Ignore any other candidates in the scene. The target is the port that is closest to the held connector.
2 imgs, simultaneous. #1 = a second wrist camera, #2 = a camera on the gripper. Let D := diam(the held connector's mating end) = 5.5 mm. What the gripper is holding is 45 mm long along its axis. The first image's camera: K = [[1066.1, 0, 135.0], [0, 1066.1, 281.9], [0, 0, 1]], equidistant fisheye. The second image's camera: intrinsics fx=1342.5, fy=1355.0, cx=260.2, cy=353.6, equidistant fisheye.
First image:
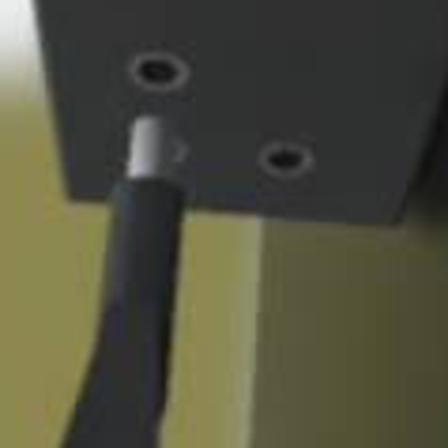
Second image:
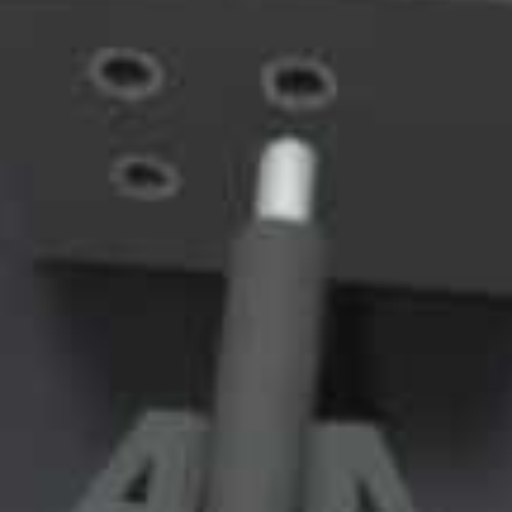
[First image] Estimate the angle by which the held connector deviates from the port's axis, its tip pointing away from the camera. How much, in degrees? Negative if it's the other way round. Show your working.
If it were straight, the held connector would be seen about 55° from end-on
It's seen about 53° from end-on
Its back end leans 55 - 53 = 2° nearer to the camera, so its tip points further from the camera
Final answer: 2
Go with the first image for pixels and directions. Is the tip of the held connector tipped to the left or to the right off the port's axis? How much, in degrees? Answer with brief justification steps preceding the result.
Tip at [156, 125]
20 mm back along its center line: [142, 259]
If it were straight, that would be at [139, 261]
The difference has a component of 2.1 px to the right
At about 8.39 px/mm, that's 2.1 / 8.39 = 0.3 mm
Its back end leans asin(0.3 / 20) = 1° that way, so its tip points to the left
Final answer: 1 degree left
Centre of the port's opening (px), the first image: [158, 72]
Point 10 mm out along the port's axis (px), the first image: [151, 132]
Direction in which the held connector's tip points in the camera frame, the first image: [0.09, -0.88, 0.47]
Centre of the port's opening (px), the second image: [299, 84]
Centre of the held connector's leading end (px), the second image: [289, 152]
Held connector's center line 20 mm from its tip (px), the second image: [272, 323]
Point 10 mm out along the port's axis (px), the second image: [289, 159]
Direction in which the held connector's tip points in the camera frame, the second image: [0.09, -0.88, 0.47]
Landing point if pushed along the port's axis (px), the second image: [298, 87]
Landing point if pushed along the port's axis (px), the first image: [162, 72]
